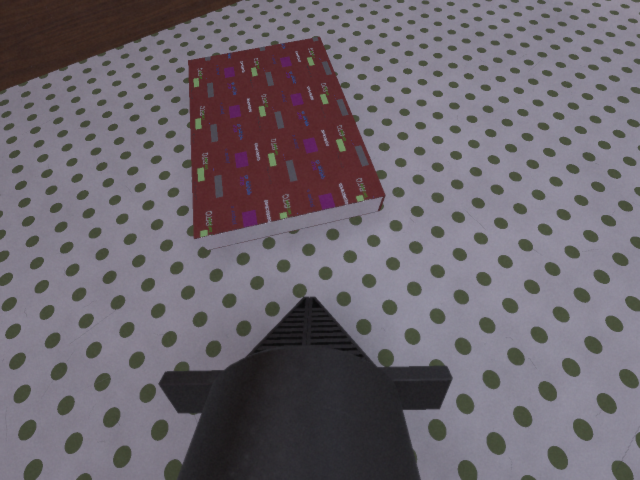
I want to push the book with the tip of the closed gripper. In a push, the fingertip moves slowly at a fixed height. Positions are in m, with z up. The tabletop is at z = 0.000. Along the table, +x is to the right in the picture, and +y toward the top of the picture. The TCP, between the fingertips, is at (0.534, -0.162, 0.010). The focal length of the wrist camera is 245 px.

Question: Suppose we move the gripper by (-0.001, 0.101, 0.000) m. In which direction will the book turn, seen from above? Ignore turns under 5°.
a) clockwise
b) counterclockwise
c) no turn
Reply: b

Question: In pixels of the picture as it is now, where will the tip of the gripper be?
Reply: (310, 171)

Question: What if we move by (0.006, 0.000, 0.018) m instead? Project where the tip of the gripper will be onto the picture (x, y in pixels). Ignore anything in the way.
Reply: (318, 301)

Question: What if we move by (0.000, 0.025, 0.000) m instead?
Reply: (310, 267)

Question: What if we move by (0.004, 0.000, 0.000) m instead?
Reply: (316, 306)
